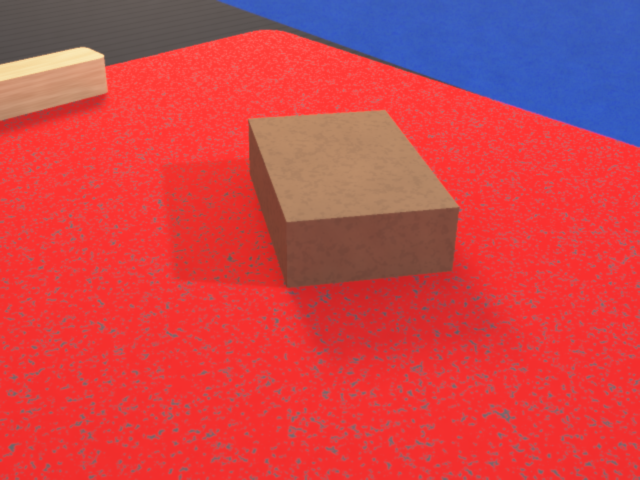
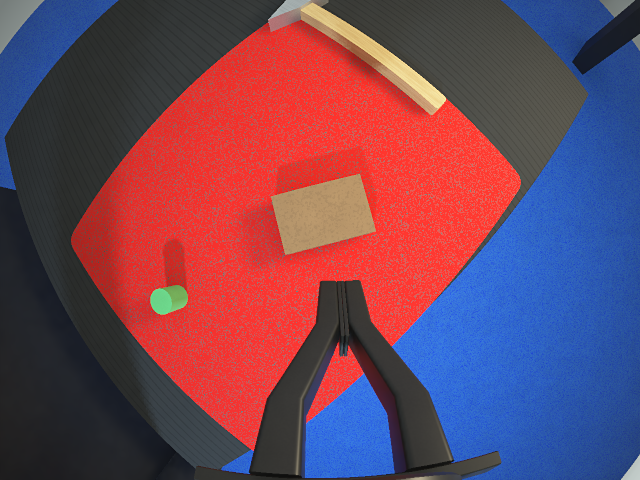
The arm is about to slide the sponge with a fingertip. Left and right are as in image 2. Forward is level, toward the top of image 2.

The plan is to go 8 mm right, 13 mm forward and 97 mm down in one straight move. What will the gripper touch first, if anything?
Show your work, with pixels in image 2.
Path of the gripper's tip: [340, 292] to [342, 262]
Height above the table: 142 mm to 45 mm
Nothing is in the way.
Answer: Nothing
